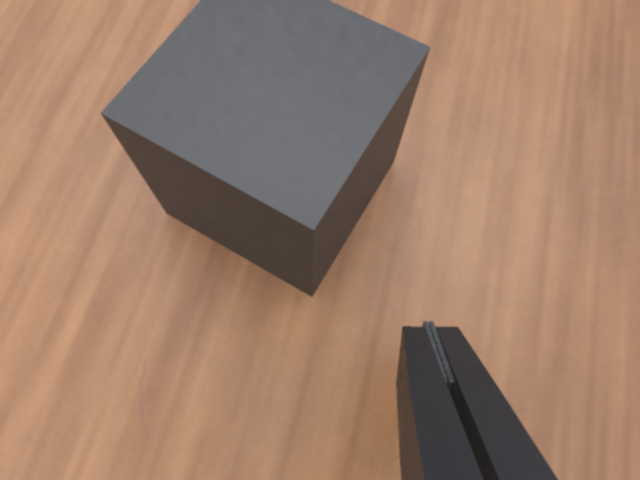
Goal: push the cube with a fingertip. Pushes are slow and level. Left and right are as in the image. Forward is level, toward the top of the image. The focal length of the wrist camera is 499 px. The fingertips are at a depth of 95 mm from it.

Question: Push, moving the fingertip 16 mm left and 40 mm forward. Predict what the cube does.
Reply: It slides, and turns counterclockwise by about 20° (seen from above).

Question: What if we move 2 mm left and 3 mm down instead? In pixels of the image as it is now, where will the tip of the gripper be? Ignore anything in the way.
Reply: [411, 351]

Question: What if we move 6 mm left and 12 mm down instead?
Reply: [383, 357]
